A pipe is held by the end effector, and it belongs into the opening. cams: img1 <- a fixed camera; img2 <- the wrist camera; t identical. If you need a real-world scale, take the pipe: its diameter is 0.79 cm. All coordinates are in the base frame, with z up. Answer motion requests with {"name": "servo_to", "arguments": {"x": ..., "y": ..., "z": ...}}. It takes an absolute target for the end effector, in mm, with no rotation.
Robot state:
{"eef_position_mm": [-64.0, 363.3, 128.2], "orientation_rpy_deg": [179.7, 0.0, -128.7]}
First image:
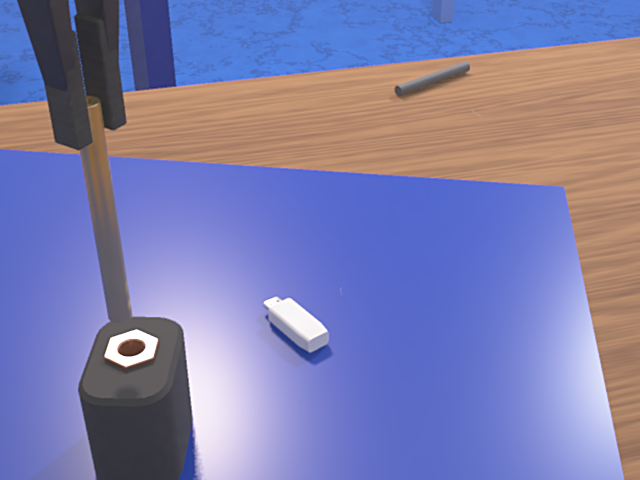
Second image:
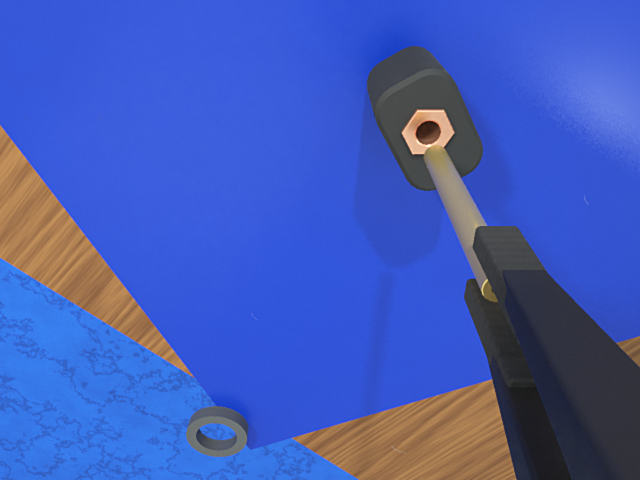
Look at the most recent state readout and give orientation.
[179.7, 0.0, -128.7]
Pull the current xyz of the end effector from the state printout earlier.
[-64.0, 363.3, 128.2]
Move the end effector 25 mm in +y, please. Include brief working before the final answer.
Now at [-64.0, 363.3, 128.2]
Move by [0.0, 25.0, 0.0]
x: -64.0 + 0.0 = -64.0
y: 363.3 + 25.0 = 388.3
z: 128.2 + 0.0 = 128.2
=> {"name": "servo_to", "arguments": {"x": -64.0, "y": 388.3, "z": 128.2}}
